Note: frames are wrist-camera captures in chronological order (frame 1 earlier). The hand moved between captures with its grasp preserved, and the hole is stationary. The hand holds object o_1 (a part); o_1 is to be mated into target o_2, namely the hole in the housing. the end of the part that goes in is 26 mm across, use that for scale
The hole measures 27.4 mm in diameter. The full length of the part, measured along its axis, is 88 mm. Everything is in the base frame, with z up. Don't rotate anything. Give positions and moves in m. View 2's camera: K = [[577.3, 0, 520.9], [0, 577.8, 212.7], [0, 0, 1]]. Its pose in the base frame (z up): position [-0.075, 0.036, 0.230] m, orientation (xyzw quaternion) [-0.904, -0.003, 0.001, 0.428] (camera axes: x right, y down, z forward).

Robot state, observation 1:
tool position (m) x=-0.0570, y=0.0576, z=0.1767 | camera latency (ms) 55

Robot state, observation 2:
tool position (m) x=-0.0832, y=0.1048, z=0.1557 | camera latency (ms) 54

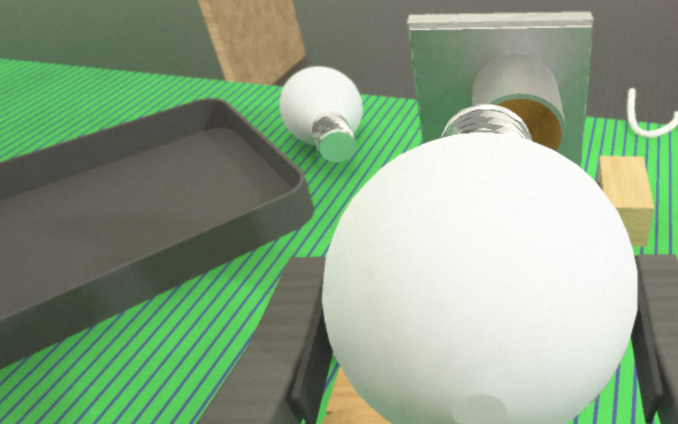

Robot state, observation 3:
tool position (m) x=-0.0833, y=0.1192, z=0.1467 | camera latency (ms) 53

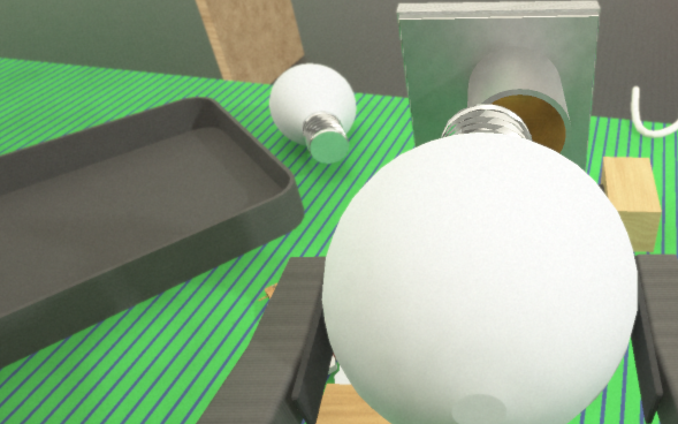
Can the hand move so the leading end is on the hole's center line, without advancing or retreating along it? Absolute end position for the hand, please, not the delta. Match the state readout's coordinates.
x=-0.0740, y=0.1197, z=0.1439

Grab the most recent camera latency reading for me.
53 ms
